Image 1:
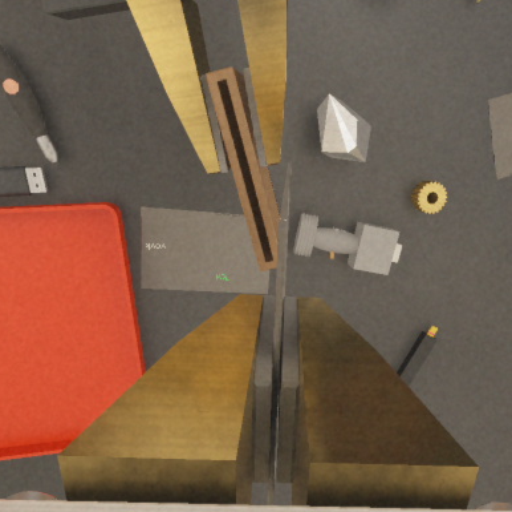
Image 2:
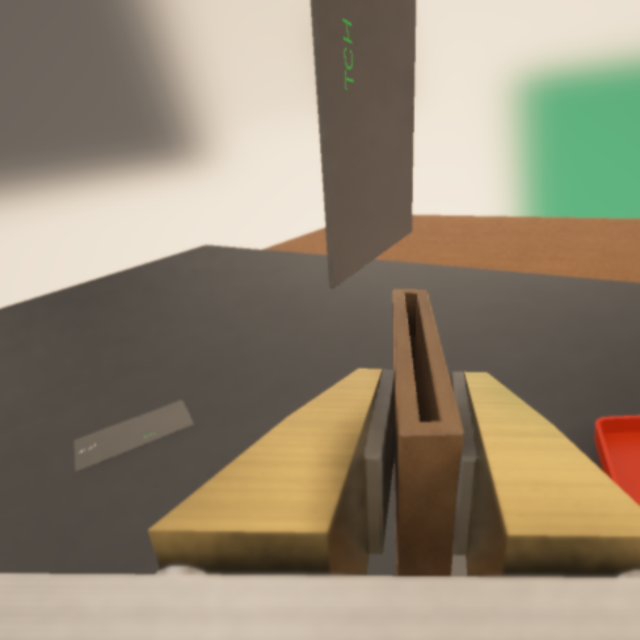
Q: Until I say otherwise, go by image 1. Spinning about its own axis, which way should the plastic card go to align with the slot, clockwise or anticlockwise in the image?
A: It should go anticlockwise.

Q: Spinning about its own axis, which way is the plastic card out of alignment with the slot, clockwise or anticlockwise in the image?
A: It's out clockwise.

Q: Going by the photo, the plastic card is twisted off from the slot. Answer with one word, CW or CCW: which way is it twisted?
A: CW

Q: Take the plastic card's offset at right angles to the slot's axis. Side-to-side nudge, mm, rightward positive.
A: -11.8 mm

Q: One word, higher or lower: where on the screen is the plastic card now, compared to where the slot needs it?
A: lower
